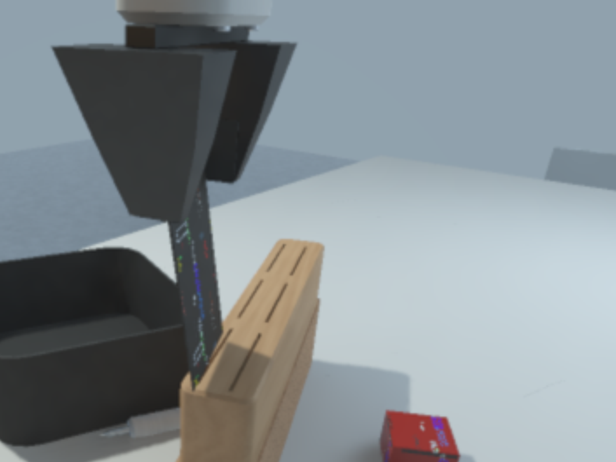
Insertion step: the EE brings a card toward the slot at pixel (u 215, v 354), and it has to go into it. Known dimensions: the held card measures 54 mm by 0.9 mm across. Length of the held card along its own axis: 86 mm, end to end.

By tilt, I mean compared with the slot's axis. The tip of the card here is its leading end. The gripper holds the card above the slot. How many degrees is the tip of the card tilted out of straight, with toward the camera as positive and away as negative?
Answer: +2°

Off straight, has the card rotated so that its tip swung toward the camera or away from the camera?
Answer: Toward the camera

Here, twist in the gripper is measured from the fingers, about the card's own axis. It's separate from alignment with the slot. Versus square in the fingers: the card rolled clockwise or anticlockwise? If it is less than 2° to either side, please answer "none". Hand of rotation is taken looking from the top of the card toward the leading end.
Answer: anticlockwise

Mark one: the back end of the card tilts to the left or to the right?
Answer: left

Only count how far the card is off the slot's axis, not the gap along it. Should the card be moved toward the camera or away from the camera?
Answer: away from the camera

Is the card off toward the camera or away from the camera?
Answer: toward the camera

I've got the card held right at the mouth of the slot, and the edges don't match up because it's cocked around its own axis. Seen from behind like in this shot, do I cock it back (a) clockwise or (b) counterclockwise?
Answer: a

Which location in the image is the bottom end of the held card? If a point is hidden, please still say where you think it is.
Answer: (209, 359)

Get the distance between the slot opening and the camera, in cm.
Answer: 27.0 cm

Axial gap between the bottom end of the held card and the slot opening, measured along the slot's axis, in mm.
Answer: 4 mm

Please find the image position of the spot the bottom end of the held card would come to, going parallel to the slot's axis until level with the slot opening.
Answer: (209, 367)

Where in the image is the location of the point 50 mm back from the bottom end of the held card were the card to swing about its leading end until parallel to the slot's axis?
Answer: (213, 250)
